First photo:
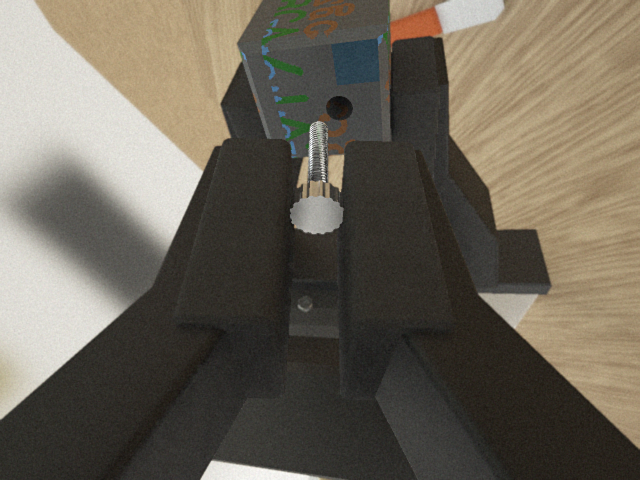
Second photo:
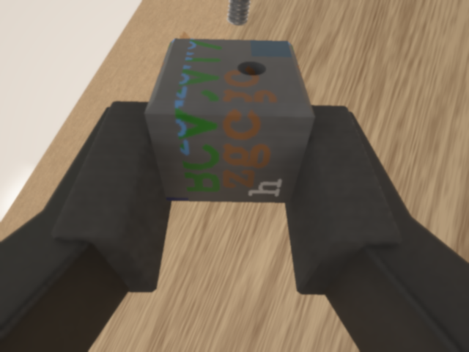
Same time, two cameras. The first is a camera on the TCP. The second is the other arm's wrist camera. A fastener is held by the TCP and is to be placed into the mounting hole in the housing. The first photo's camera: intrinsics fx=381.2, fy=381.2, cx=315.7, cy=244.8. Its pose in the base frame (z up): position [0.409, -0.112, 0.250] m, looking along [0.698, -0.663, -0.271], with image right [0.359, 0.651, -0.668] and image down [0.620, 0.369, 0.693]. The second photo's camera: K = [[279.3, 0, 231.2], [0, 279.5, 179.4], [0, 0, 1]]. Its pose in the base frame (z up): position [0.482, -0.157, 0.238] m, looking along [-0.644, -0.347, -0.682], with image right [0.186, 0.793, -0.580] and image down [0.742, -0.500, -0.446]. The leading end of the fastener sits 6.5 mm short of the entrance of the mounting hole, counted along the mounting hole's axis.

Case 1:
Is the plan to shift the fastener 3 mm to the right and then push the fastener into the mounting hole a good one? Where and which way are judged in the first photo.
No. Swing the fastener's tail end 7° to the left, pivoting on its tip. Then make that move, and push it straight in.
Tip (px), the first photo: [318, 128]
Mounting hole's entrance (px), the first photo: [339, 108]
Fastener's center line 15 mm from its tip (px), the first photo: [317, 193]
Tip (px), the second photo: [236, 21]
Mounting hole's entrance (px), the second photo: [251, 68]
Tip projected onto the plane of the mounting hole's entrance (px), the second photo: [235, 66]
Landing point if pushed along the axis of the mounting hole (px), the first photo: [323, 106]
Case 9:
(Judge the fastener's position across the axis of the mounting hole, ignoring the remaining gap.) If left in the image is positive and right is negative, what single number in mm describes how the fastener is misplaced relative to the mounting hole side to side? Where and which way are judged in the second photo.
+3 mm
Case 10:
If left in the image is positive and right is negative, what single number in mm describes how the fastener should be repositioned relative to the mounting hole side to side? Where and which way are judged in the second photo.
-3 mm
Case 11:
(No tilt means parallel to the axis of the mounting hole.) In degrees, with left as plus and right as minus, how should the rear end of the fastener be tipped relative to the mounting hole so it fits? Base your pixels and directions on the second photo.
+7°
